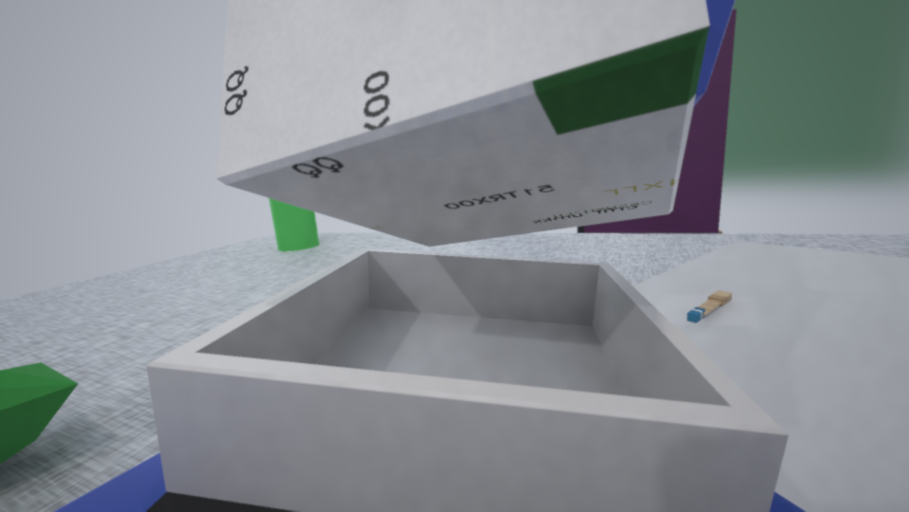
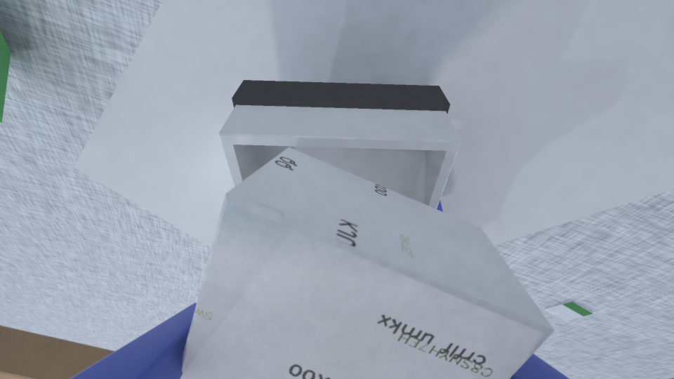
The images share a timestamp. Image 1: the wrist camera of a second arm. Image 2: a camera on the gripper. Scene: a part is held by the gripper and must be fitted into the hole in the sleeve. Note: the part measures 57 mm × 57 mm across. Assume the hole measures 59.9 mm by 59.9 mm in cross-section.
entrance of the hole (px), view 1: (467, 293)
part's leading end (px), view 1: (488, 202)
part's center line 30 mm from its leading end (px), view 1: (480, 42)
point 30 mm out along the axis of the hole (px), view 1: (474, 122)
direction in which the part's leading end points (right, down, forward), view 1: [0.04, 0.99, -0.17]
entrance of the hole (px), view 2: (337, 219)
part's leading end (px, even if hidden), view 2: (346, 265)
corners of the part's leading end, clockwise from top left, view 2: (291, 150), (476, 227), (389, 356), (242, 295)
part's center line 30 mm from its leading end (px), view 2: (332, 347)
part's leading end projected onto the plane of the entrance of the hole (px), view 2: (346, 223)
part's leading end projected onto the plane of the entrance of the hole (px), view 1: (484, 298)
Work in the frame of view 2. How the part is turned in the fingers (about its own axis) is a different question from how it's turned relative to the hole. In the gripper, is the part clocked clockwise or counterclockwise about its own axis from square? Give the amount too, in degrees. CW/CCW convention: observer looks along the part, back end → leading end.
clockwise, 20°
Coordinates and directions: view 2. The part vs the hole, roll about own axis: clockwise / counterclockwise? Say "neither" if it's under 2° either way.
clockwise
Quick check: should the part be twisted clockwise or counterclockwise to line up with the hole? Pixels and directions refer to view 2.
counterclockwise
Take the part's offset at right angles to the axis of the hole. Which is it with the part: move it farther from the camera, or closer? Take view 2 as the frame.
Move it closer to the camera, 2 mm.
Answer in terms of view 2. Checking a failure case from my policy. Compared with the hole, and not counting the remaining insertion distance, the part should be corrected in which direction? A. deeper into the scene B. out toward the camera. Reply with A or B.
B
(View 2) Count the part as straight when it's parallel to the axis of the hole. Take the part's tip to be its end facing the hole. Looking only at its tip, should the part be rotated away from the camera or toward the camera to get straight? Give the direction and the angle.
Toward the camera, 22°
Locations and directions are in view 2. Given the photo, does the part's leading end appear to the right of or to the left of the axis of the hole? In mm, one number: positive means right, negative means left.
3
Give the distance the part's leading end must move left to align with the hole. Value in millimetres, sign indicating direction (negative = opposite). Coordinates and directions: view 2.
3
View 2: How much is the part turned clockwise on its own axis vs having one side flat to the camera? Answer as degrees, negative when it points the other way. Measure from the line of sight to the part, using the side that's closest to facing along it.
14
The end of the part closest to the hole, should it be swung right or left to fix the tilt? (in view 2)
It should be swung left.
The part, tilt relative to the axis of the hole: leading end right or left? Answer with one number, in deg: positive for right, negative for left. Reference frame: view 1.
5
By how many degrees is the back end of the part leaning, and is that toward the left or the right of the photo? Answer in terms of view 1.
5°, toward the left.
